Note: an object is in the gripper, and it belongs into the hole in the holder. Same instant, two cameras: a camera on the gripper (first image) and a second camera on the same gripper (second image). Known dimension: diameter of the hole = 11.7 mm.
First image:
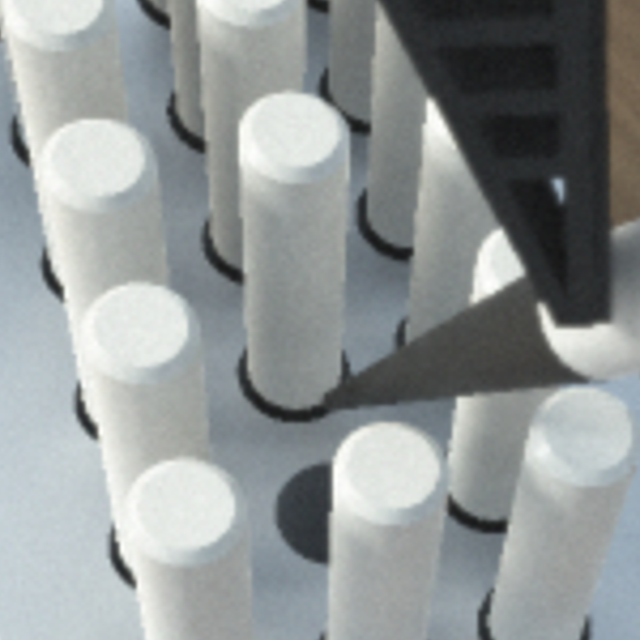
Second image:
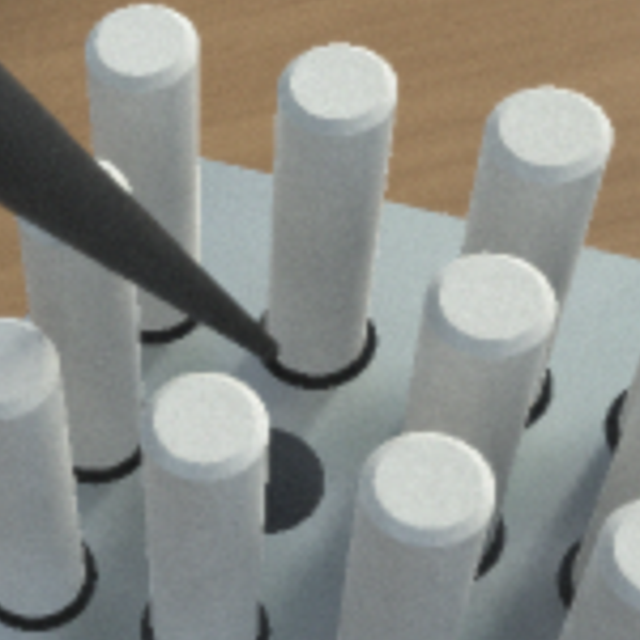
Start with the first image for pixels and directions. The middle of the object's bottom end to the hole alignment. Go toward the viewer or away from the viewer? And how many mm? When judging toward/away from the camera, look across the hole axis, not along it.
0.2 mm away
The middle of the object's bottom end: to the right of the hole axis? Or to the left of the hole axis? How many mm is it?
0.6 mm left
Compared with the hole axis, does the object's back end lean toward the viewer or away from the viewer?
Toward
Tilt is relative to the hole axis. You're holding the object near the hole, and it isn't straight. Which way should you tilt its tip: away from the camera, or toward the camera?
toward
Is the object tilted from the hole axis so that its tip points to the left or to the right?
Left
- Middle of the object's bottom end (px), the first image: (331, 401)
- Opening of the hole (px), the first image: (333, 513)
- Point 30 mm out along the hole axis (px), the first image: (339, 359)
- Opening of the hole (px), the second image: (261, 479)
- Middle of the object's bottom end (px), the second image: (270, 351)
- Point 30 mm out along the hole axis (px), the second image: (270, 314)
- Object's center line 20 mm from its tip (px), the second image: (151, 259)
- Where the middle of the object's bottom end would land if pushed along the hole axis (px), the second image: (263, 474)
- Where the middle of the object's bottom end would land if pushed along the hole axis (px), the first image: (327, 515)
